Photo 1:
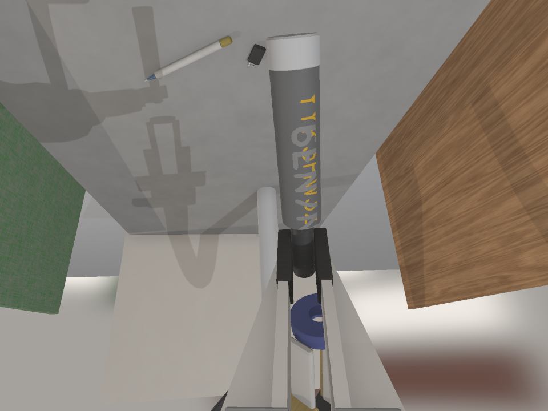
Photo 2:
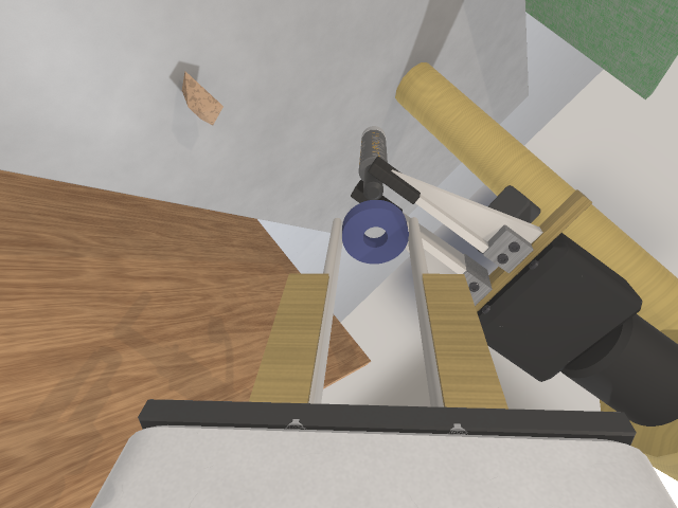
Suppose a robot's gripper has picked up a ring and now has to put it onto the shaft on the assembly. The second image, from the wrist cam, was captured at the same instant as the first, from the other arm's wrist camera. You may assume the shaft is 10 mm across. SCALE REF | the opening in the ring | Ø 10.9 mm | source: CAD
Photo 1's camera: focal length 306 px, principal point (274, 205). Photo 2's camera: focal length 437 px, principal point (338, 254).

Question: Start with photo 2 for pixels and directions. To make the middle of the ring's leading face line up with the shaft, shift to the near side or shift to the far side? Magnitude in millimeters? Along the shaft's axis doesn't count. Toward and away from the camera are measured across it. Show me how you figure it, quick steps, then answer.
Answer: Photo 2: leading end at (374, 228), shaft at (373, 192)
Photo 1: leading end at (319, 313), shaft at (304, 273)
Let g be the gap along the axis, d the offset away from photo 2's camera, and s the offset to the right in photo 2
s ≈ 0.7 mm
In photo 2 it looks 15.9 mm out along the axis: 0.37 g + 0.93 d = 15.9
In photo 1 it looks 19.3 mm out along the axis: 0.72 g + 0.39 d + 0.57 s = 19.3
Solving: g = 21.7 mm, d = 8.5 mm
Final answer: 8.5 mm to the near side
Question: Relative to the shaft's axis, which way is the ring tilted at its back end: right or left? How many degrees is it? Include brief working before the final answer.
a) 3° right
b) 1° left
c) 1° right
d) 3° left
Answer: Leading end at (374, 228)
10 mm back along its center line: (375, 240)
If it were straight, that would be at (374, 238)
The difference has a component of 1.3 px right
At about 2.3 px/mm, that's 1.3 / 2.3 = 0.6 mm
Its back end leans asin(0.6 / 10) = 3° that way, so its leading end points left
Final answer: a
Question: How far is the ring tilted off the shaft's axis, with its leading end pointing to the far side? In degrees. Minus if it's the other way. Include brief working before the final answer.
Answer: Leading end at (374, 228)
10 mm back along its center line: (375, 240)
If it were straight, that would be at (374, 238)
The difference has a component of 2.0 px to the far side
At about 2.02 px/mm, that's 2.0 / 2.02 = 1.0 mm
Its back end leans asin(1.0 / 10) = 6° that way, so its leading end points to the near side
Final answer: -6
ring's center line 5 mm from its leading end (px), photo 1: (320, 320)
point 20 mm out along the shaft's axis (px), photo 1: (305, 302)
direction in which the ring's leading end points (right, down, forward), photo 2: [0.01, -0.58, 0.81]
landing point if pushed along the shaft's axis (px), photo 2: (374, 208)
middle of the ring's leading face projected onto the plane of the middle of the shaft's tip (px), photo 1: (318, 281)
